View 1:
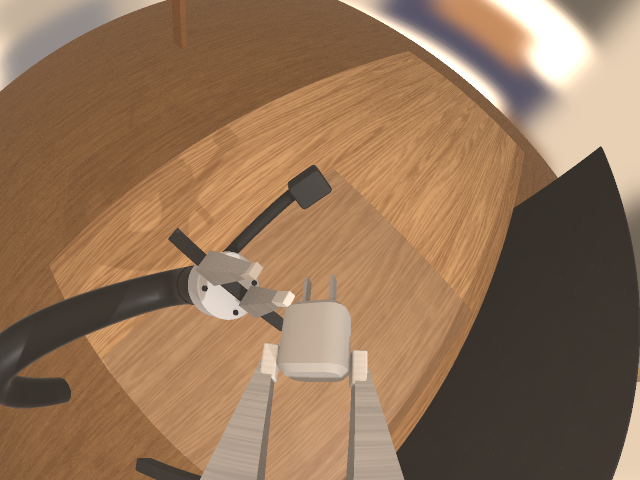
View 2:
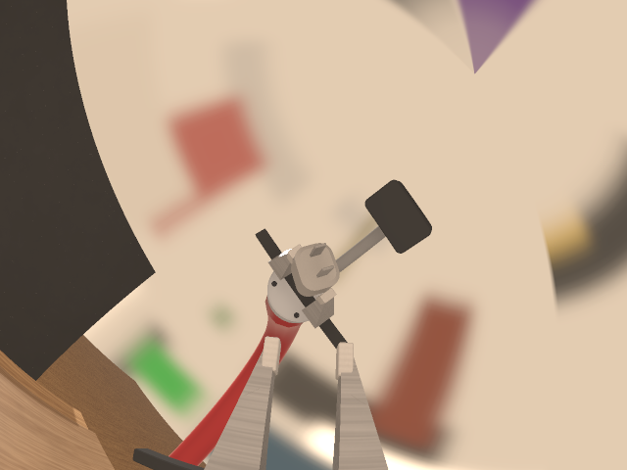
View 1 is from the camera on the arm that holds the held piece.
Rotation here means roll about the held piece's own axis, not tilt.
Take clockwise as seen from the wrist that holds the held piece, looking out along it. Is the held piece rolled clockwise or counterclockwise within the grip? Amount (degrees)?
counterclockwise, 18°
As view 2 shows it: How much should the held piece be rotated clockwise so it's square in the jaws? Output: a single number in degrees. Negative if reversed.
-18
